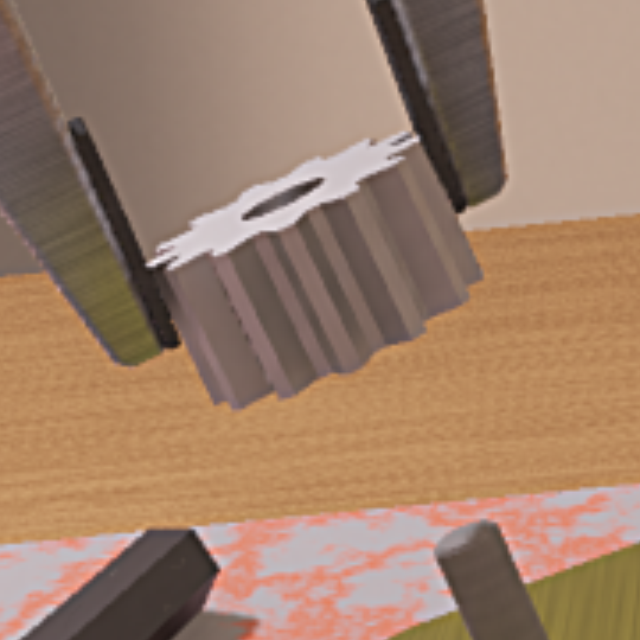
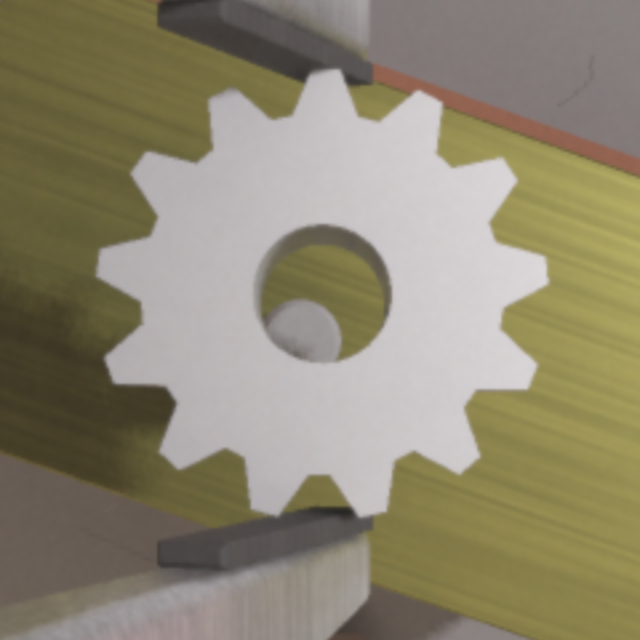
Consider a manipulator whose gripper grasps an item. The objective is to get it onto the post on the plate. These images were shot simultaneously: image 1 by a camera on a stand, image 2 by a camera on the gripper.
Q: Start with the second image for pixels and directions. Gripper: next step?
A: Move the item 0.002 m left and 0.003 m down in the image. Then slide it straight on.

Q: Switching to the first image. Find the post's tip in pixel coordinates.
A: (463, 534)

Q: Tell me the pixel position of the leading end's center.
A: (348, 335)

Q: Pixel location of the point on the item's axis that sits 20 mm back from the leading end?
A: (283, 199)

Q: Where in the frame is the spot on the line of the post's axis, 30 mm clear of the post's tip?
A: (373, 329)

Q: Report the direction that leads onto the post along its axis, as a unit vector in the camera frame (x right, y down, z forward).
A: [0.39, 0.91, 0.10]

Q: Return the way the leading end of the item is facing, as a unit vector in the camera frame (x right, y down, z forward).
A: [0.42, 0.90, 0.12]

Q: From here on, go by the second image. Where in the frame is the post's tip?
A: (300, 340)

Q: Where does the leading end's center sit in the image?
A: (322, 306)

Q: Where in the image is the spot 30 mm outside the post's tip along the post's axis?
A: (301, 338)

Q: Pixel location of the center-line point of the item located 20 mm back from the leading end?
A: (322, 293)

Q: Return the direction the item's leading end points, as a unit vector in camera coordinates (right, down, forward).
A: [-0.01, 0.03, 1.00]

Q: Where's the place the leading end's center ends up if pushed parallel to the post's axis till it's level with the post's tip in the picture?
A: (318, 313)

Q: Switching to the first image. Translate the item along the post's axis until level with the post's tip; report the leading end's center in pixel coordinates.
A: (439, 541)
